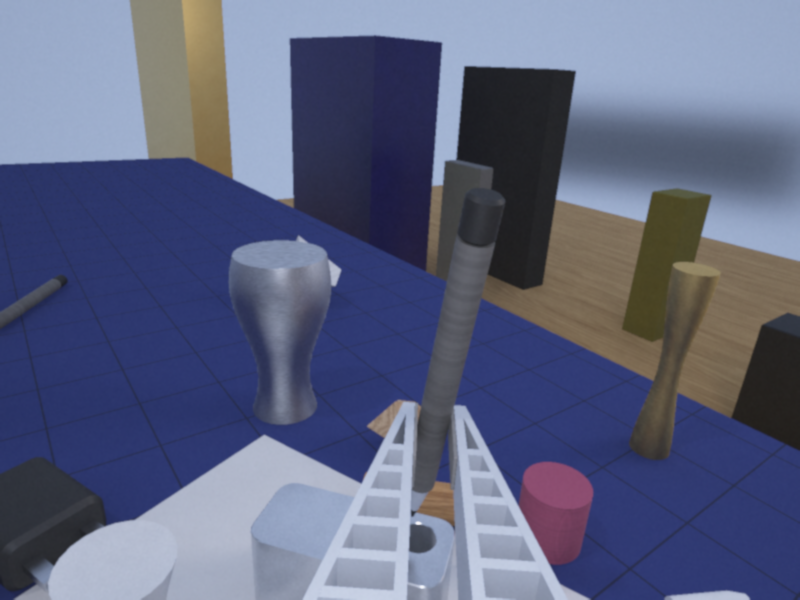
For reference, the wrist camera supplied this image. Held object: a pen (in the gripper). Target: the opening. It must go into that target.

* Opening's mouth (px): [417, 537]
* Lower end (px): [412, 515]
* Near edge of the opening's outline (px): [416, 552]
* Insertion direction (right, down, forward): [-0.05, 0.93, 0.38]
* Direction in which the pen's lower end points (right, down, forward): [-0.14, 0.84, 0.52]
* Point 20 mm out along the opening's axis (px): [420, 495]
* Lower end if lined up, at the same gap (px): [419, 516]
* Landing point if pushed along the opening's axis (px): [410, 537]
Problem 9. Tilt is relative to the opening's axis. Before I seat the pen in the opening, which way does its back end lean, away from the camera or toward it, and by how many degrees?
Toward the camera, by 9 degrees.
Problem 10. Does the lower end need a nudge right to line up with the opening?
Yes
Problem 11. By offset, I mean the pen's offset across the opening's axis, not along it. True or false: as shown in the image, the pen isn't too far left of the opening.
False
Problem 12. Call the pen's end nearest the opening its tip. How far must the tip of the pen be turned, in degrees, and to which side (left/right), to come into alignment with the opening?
6 degrees, right
